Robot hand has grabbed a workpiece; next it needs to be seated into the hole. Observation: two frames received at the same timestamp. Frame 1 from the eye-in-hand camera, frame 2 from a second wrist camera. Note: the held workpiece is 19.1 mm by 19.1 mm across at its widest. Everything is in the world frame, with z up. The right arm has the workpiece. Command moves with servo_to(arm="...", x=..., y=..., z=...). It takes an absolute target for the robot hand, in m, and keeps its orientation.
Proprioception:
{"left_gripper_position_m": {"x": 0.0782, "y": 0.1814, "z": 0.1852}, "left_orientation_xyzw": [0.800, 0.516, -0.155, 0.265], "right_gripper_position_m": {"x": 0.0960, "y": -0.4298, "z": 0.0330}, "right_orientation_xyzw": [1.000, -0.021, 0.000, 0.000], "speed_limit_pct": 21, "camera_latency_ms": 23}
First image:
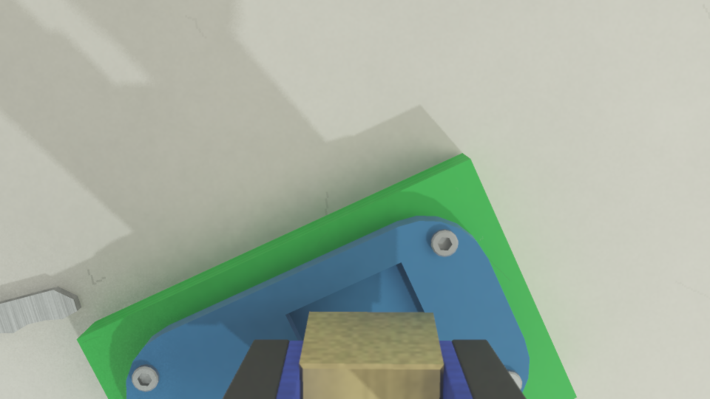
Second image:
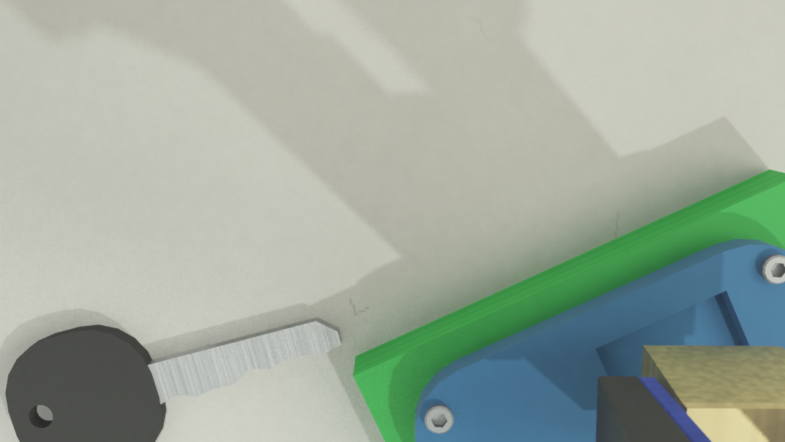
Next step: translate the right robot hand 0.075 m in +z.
servo_to(arm="right", x=0.0960, y=-0.4298, z=0.1080)

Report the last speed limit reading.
21%
